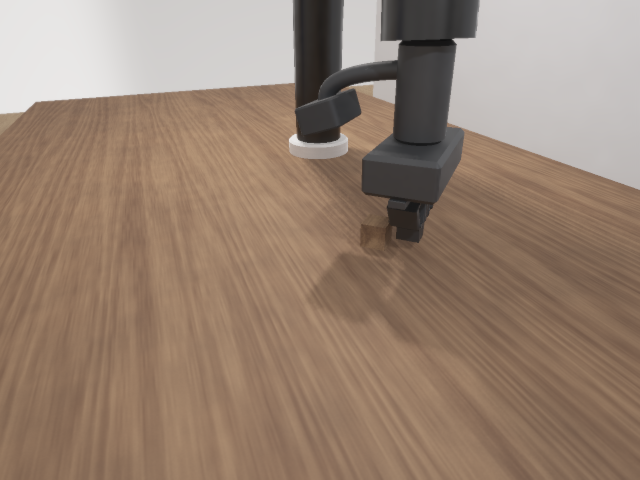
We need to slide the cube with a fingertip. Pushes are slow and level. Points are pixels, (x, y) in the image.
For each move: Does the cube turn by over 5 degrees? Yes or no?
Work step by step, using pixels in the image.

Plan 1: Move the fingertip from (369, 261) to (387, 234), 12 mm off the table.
Center of mass: (376, 232)
Looking along the push, its line passes 11 mm right of the center of mass.
Pushing on the right turns it counterclockwise.
Answer: Yes
